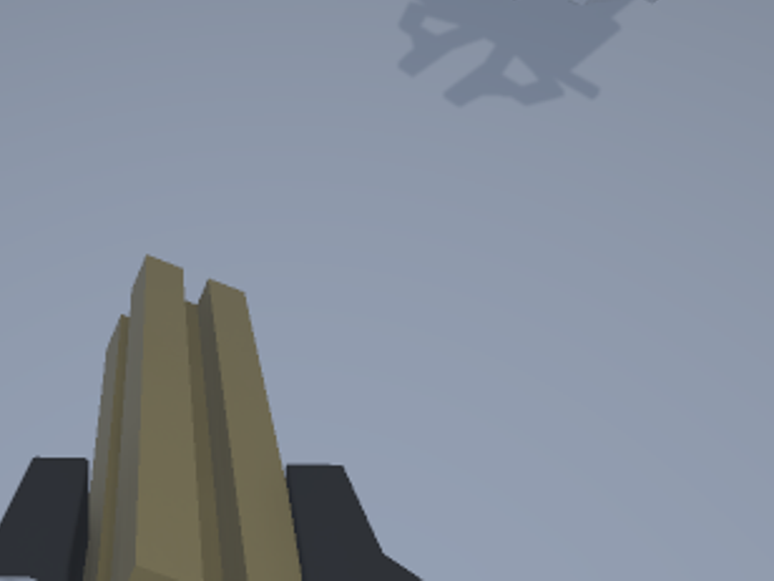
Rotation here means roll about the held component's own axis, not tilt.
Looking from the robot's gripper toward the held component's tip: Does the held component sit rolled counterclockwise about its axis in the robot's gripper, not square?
No
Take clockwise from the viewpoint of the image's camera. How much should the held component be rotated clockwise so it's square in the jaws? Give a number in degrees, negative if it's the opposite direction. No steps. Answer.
-22
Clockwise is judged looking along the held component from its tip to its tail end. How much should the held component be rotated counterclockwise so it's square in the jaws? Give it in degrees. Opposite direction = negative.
-22
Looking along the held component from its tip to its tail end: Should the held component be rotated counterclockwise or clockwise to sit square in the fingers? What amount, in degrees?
Clockwise, 22°
